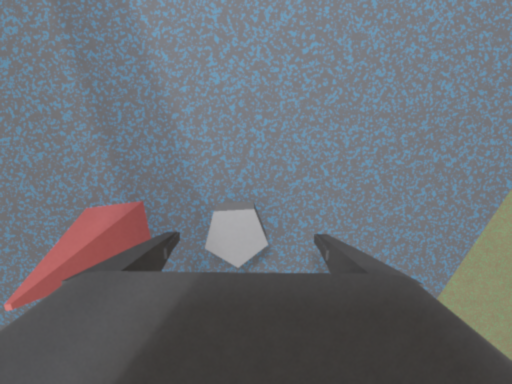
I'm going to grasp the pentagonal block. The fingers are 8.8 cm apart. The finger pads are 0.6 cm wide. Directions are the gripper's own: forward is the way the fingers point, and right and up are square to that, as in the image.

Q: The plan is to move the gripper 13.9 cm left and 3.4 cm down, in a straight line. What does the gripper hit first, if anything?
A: The pyramid

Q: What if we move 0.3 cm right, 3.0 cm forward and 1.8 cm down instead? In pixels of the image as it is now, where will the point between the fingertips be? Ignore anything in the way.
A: (250, 245)

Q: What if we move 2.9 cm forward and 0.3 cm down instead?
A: (247, 227)

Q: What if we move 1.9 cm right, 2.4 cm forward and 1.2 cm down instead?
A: (272, 240)
